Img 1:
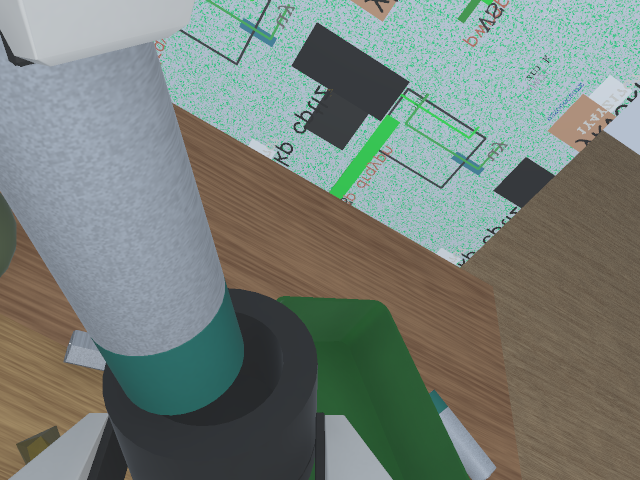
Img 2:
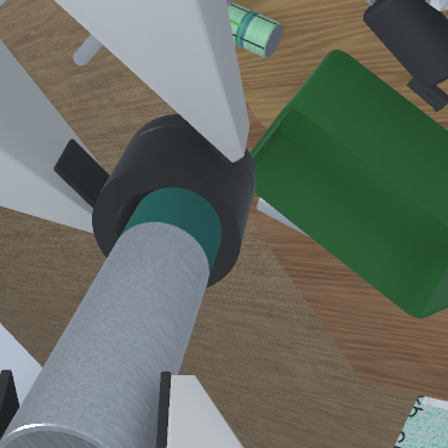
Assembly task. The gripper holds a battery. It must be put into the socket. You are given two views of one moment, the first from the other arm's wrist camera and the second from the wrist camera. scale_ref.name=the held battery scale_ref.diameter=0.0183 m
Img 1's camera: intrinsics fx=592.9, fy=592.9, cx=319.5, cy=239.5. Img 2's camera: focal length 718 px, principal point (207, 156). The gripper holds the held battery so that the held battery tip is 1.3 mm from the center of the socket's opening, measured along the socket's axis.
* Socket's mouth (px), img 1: (212, 363)
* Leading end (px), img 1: (183, 359)
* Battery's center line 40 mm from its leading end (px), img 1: (84, 137)
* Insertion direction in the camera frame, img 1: [-0.02, 0.76, 0.65]
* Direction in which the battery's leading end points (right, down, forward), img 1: [0.08, 0.69, 0.72]
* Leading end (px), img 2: (177, 227)
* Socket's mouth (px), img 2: (165, 233)
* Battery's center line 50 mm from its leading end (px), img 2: (100, 399)
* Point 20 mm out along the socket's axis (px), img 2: (138, 298)
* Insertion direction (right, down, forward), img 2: [0.19, -0.50, 0.84]
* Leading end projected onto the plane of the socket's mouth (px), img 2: (178, 224)
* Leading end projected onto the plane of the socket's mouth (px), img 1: (184, 364)

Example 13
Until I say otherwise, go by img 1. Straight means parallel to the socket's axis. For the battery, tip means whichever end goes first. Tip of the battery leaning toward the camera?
No

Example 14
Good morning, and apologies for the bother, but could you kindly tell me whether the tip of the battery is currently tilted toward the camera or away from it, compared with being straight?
Away

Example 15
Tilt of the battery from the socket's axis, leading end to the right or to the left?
Right

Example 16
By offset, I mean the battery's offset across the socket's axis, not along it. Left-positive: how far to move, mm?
-4 mm

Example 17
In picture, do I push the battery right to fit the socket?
Yes
